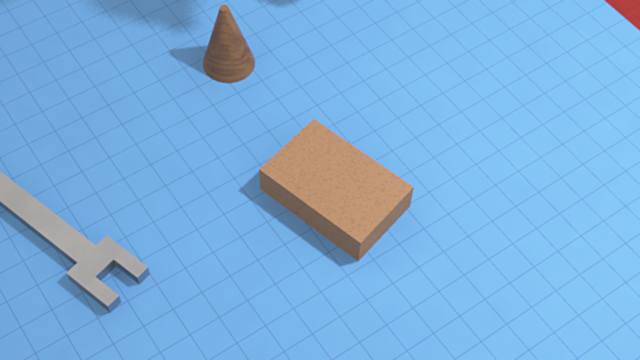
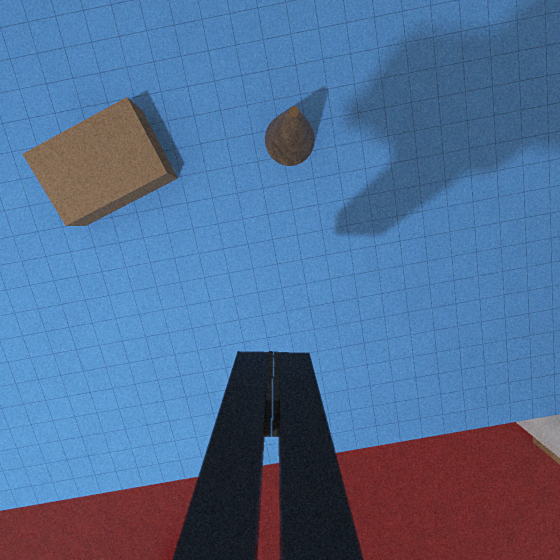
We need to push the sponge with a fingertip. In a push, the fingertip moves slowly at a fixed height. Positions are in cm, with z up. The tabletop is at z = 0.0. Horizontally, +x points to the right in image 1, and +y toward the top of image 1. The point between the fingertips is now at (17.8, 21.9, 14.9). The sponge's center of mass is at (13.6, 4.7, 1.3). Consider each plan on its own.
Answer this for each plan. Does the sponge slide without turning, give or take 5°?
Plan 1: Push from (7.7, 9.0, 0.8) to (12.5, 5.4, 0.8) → Yes
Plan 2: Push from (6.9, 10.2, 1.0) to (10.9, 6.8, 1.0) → Yes
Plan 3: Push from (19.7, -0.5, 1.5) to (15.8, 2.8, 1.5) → Yes
